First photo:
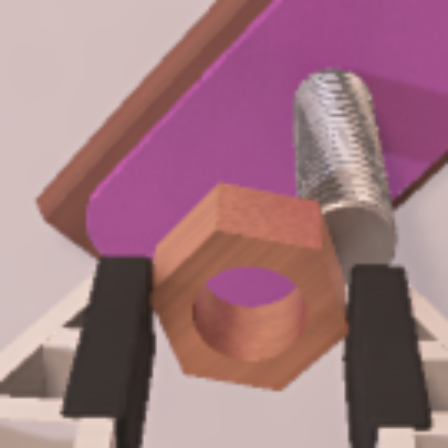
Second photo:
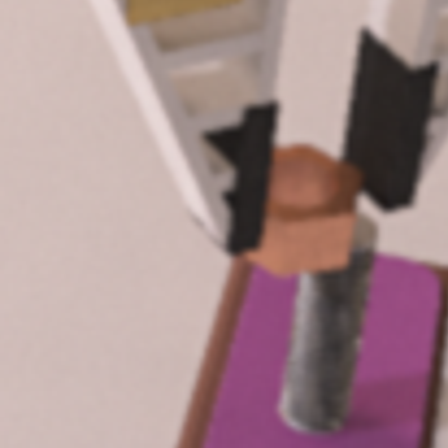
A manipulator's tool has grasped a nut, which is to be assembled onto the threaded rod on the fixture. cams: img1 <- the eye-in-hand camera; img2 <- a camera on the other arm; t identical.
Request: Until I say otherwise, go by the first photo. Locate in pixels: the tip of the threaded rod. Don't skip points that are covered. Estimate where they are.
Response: (348, 246)
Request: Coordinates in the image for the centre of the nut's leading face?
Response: (251, 262)
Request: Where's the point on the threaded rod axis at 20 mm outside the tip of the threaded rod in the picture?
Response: (359, 351)
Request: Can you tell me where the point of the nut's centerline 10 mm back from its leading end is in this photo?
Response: (249, 314)
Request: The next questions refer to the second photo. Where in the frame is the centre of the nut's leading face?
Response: (289, 235)
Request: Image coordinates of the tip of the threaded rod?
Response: (343, 226)
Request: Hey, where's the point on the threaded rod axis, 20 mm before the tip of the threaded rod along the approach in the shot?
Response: (360, 121)
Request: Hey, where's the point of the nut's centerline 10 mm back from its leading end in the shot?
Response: (296, 183)
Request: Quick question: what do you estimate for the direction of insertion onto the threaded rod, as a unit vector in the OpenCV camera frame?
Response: [-0.07, 0.79, 0.61]
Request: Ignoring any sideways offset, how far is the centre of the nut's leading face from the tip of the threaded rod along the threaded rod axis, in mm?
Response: 2 mm
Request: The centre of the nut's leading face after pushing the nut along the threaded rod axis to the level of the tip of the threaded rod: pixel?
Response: (287, 247)
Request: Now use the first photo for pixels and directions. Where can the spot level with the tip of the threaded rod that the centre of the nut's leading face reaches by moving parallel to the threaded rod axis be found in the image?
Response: (251, 251)
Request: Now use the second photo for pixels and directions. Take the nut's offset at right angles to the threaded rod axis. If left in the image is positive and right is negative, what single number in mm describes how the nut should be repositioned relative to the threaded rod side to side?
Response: -8 mm
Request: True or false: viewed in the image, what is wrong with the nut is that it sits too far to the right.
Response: False
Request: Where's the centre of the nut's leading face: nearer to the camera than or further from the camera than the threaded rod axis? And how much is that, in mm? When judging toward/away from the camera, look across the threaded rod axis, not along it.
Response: 8 mm nearer
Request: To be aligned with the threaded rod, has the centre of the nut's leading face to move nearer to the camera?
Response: No
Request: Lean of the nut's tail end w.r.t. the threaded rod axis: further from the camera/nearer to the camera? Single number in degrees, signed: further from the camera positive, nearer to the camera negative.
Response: -0.3
